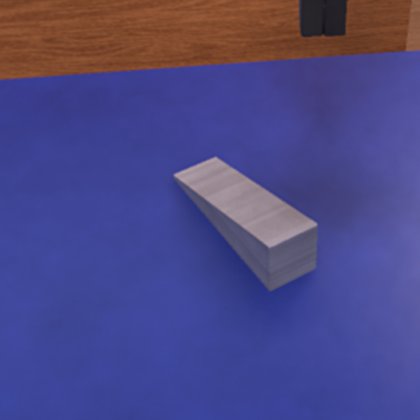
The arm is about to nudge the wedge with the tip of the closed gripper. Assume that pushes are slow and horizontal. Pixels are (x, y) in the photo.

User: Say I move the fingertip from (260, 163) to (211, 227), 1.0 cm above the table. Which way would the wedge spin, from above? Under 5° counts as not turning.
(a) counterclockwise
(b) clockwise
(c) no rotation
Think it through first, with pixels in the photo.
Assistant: In the photo, it goes mostly down.
The center of mass is at (254, 222).
The push's line passes left of the center of mass.
Pushing down, left of the center of mass, turns it counterclockwise.
Answer: a
